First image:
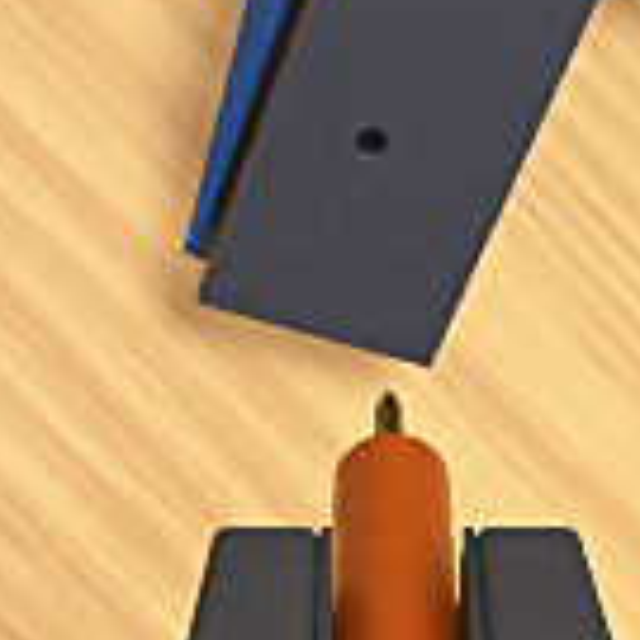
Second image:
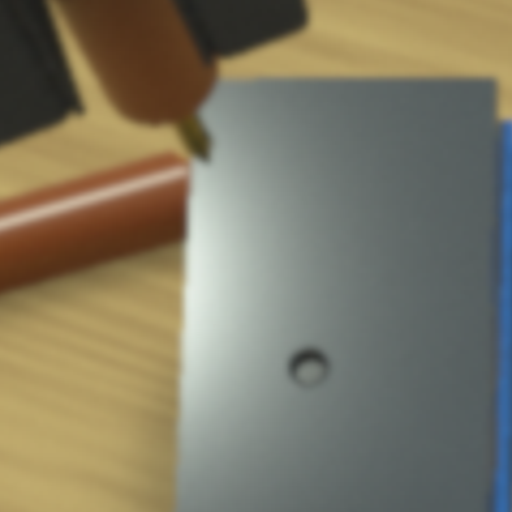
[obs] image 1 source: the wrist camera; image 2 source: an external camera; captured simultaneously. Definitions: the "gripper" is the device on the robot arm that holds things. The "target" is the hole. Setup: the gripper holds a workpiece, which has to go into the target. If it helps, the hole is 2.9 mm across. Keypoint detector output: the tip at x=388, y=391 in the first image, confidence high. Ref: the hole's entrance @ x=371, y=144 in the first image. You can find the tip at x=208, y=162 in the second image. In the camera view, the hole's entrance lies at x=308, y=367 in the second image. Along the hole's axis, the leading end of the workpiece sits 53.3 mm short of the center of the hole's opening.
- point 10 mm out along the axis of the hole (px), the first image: x=380, y=185
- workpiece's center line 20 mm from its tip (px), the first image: x=391, y=497
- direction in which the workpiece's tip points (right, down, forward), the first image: [0.00, -0.54, 0.84]
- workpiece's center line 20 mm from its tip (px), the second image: x=154, y=60
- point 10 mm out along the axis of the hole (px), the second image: x=298, y=331
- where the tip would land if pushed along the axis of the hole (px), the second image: x=272, y=370
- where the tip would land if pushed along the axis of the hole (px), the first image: x=341, y=137
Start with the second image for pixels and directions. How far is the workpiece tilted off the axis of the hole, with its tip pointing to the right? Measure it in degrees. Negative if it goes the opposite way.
5.1
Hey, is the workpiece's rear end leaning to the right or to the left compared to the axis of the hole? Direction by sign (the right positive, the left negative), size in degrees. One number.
-5.1
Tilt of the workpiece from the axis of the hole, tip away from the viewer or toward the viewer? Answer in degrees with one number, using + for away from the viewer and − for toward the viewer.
-5.0
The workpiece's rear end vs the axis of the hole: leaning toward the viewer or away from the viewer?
away
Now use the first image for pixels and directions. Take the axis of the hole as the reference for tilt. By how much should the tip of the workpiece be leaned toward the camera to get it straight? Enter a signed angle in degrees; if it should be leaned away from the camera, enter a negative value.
6.1°
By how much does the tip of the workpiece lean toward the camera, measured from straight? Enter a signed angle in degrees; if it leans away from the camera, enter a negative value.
-6.1°
